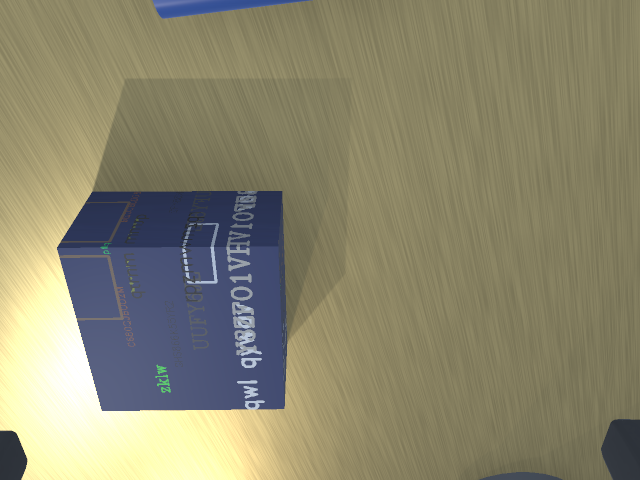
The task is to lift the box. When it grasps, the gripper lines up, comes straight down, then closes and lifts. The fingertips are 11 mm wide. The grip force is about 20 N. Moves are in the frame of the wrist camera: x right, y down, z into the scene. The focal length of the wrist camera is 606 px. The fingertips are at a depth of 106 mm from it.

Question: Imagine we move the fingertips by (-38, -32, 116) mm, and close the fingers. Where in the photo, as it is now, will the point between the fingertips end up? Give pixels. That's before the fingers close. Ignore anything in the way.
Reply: (212, 249)

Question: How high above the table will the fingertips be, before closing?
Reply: 17 mm

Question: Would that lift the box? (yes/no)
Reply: yes

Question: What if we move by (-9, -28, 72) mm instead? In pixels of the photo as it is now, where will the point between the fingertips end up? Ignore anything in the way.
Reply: (288, 264)
